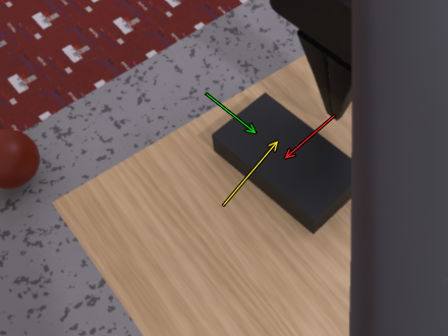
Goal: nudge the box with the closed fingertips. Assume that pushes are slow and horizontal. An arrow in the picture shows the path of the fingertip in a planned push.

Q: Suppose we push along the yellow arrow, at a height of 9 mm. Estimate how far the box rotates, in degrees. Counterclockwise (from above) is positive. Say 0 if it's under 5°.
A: -27
